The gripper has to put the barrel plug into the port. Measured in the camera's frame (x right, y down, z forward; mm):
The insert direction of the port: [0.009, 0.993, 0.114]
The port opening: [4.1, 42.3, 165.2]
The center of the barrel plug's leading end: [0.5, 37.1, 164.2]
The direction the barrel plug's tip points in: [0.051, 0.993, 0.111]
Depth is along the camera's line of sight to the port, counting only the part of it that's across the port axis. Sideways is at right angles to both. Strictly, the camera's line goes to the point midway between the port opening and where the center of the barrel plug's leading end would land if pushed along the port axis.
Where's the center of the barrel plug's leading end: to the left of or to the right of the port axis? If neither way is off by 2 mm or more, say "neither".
Left
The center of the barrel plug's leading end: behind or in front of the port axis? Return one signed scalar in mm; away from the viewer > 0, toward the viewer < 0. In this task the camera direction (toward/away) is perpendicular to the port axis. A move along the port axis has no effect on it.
-0.5
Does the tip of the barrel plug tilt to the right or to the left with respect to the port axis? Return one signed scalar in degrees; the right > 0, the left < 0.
2.4
